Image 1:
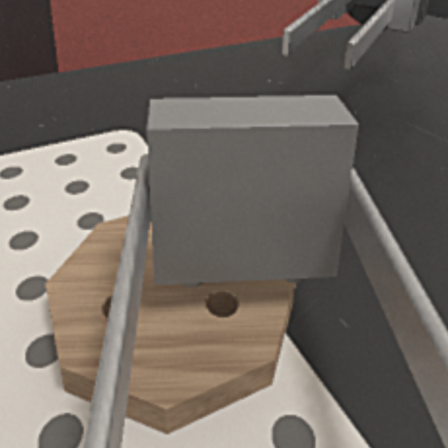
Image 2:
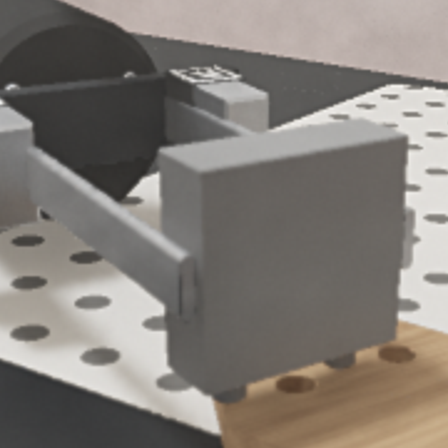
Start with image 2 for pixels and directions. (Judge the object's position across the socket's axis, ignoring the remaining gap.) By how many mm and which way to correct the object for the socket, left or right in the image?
14.2 mm right
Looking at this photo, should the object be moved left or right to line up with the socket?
It should be moved right.
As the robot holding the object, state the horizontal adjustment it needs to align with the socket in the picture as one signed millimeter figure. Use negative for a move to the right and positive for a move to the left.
-14.2 mm
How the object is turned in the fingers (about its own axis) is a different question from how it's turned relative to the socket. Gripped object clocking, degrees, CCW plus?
+2°
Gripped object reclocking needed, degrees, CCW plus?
-2°
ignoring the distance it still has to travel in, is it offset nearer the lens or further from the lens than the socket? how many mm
nearer the lens, 15.8 mm
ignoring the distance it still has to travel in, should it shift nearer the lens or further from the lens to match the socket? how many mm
further from the lens, 15.8 mm
